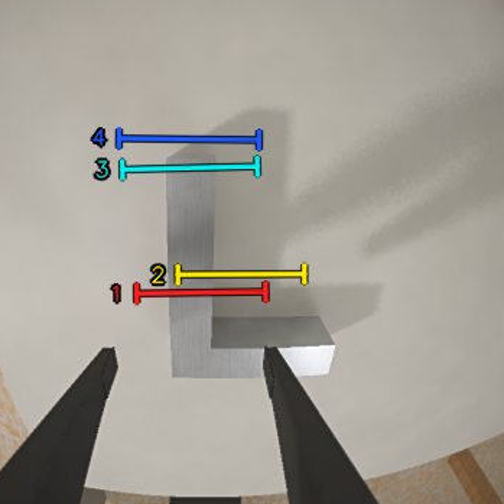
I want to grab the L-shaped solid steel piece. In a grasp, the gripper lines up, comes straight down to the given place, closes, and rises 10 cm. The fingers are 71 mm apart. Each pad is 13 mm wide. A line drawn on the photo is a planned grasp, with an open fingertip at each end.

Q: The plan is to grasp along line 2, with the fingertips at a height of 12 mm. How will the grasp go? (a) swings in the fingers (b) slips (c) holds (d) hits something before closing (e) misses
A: d
